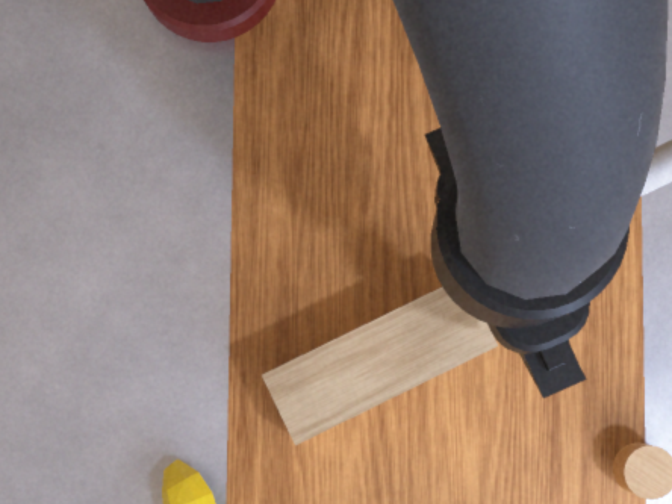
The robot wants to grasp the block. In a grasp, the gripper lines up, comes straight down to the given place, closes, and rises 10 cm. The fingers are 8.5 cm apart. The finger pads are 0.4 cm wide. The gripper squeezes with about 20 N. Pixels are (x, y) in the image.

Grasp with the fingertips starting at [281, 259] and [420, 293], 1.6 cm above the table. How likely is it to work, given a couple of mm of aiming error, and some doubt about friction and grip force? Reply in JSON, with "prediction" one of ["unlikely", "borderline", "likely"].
{"prediction": "unlikely"}
